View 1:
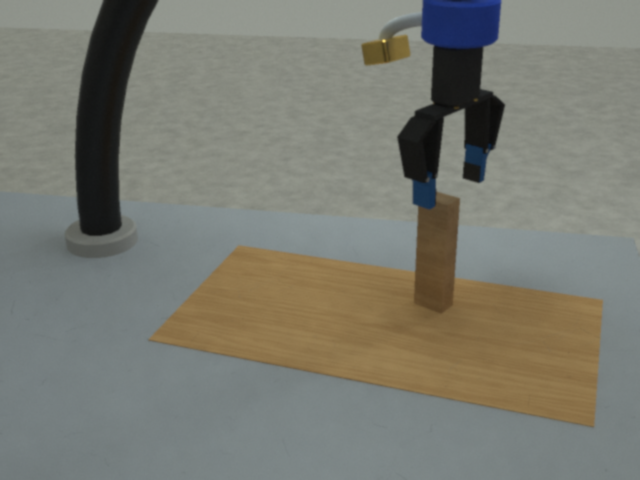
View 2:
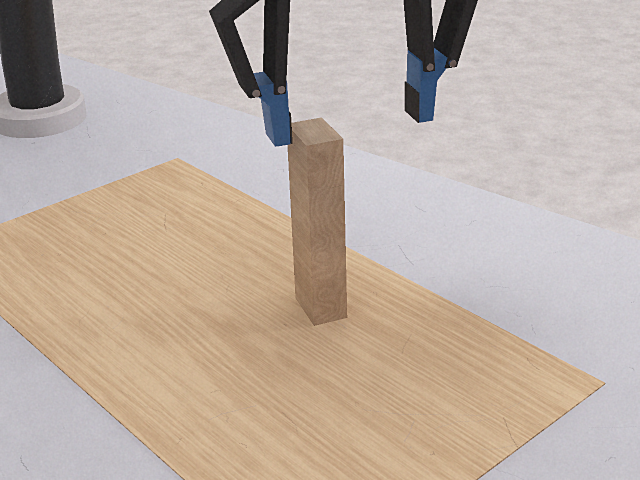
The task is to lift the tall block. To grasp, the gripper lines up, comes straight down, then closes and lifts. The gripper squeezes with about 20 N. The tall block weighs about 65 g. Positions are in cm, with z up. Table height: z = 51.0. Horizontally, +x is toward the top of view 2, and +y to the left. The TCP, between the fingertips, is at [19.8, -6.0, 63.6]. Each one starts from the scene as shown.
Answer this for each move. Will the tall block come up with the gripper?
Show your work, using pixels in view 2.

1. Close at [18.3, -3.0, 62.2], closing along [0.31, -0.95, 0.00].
Open fingertips: [237, 170] and [363, 148]
Their height above the table: 11.2 cm
Way in: clear.
The fingers overlap it by 1.7 cm from their tips.
Width at the pads: 2.5 cm
Once gripped, the pads press on it head-on.
Weight: about 65 g
Center of mass: [317, 223], 0.1 cm horizontally from the middle of where it's gripped
The pads can hold that.
Answer: Yes

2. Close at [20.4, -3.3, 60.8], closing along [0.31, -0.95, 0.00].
Open fingertips: [247, 174] and [368, 154]
Their height above the table: 9.8 cm
Way in: clear.
The fingers overlap it by 3.1 cm from their tips.
Width at the pads: 2.3 cm
Once gripped, the pads press on it head-on.
Weight: about 65 g
Center of mass: [317, 223], 1.5 cm horizontally from the middle of where it's gripped
The pads can hold that.
Answer: Yes

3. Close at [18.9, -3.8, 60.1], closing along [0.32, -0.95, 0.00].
Open fingertips: [254, 196] and [376, 174]
Their height above the table: 9.1 cm
Way in: clear.
The fingers overlap it by 3.8 cm from their tips.
Width at the pads: 2.2 cm
Once gripped, the pads press on it head-on.
Weight: about 65 g
Center of mass: [317, 223], 0.3 cm horizontally from the middle of where it's gripped
The pads can hold that.
Answer: Yes

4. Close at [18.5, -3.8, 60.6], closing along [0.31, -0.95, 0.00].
Open fingertips: [252, 192] and [376, 170]
Their height above the table: 9.6 cm
Way in: clear.
The fingers overlap it by 3.3 cm from their tips.
Width at the pads: 2.4 cm
Once gripped, the pads press on it head-on.
Weight: about 65 g
Center of mass: [317, 223], 0.2 cm horizontally from the middle of where it's gripped
The pads can hold that.
Answer: Yes

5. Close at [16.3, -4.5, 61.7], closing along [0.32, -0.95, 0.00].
Open fingertips: [260, 192] and [389, 169]
Their height above the table: 10.7 cm
Way in: clear.
The fingers overlap it by 2.2 cm from their tips.
Width at the pads: 2.3 cm
Once gripped, the pads press on it head-on.
Weight: about 65 g
Center of mass: [317, 223], 1.7 cm horizontally from the middle of where it's gripped
The pads can hold that.
Answer: Yes

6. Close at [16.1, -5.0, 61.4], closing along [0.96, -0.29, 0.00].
Open fingertips: [315, 217] and [353, 157]
Their height above the table: 10.4 cm
Way in: clear.
The fingers overlap it by 2.5 cm from their tips.
They only catch its edge, so the first finger pushes it aside.
Answer: No
